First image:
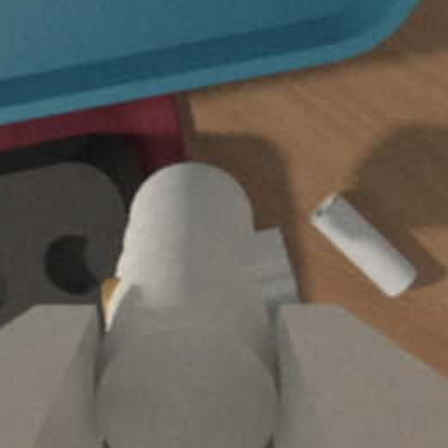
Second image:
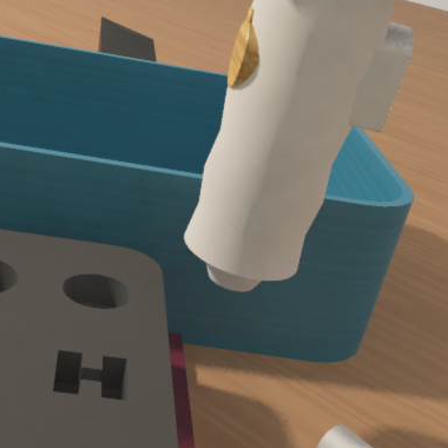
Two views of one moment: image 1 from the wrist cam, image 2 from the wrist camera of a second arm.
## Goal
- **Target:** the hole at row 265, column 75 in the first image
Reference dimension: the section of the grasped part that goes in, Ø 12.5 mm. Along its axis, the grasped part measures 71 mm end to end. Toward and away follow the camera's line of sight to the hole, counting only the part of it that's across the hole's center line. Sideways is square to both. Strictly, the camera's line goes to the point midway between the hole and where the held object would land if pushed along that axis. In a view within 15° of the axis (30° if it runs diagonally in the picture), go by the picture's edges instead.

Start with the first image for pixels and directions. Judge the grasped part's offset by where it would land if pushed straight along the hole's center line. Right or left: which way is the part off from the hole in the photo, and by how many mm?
Right, 17 mm

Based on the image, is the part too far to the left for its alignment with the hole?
No

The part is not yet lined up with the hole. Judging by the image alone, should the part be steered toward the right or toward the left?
Toward the left

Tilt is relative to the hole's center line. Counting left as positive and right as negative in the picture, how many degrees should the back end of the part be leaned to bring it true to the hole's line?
3°

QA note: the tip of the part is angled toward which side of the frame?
Left

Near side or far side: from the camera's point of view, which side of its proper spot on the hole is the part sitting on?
Near side

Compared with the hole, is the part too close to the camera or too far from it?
Too close

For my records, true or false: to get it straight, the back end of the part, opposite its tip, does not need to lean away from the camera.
False

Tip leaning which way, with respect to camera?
Away from the camera.
